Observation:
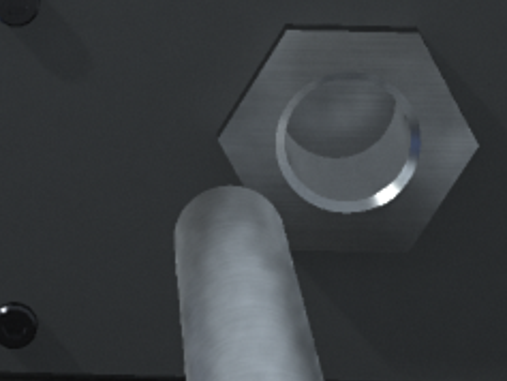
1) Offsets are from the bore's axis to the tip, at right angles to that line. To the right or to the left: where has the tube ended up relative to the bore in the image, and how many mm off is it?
To the left, 11 mm
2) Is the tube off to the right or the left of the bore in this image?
The left
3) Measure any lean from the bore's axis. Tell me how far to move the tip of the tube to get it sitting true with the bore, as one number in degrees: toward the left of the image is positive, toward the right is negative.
-2°
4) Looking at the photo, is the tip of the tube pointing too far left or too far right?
It's pointing too far left.
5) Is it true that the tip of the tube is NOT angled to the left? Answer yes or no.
no
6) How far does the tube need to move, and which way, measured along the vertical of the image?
2 mm toward the top
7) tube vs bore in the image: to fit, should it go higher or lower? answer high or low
high
